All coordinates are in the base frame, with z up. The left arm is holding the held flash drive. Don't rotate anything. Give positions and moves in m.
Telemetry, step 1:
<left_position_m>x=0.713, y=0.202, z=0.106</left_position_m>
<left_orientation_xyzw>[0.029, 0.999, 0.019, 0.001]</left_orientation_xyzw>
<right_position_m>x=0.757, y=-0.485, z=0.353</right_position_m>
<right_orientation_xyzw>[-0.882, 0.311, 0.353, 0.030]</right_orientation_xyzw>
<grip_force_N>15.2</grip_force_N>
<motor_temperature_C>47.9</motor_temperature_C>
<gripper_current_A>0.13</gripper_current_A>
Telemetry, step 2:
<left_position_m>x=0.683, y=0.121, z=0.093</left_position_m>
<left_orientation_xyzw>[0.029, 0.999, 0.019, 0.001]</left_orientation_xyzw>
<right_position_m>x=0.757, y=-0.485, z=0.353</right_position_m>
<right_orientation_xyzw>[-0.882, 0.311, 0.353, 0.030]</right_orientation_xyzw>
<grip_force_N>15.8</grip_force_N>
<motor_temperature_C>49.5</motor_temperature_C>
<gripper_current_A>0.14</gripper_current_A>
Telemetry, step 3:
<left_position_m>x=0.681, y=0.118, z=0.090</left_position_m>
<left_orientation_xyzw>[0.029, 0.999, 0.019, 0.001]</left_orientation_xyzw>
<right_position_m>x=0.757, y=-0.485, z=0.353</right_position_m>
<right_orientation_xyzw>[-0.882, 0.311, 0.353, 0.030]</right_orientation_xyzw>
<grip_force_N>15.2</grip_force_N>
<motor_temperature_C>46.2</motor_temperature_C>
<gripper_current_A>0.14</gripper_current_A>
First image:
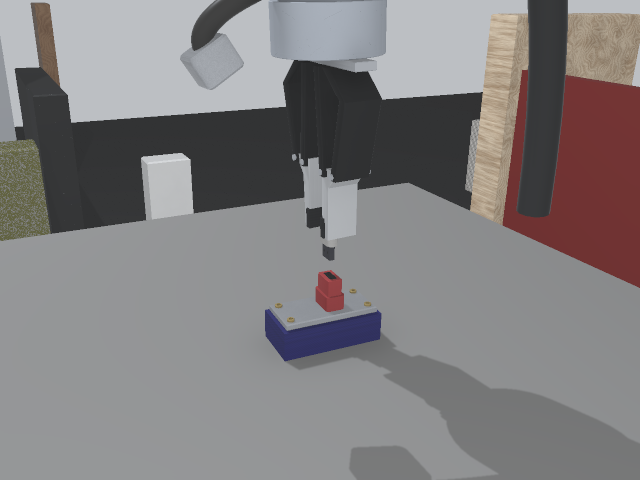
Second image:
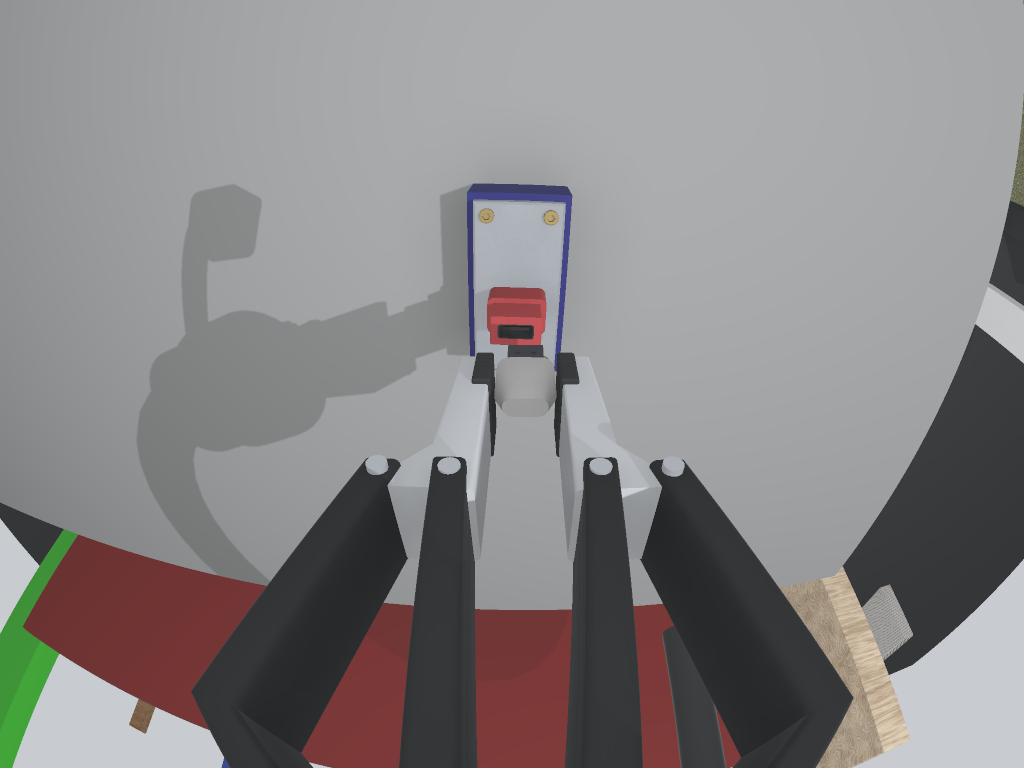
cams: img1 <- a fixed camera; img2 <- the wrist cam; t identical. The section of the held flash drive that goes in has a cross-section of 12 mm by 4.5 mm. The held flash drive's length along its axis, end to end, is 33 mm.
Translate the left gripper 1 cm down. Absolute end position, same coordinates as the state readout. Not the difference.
x=0.681, y=0.118, z=0.080
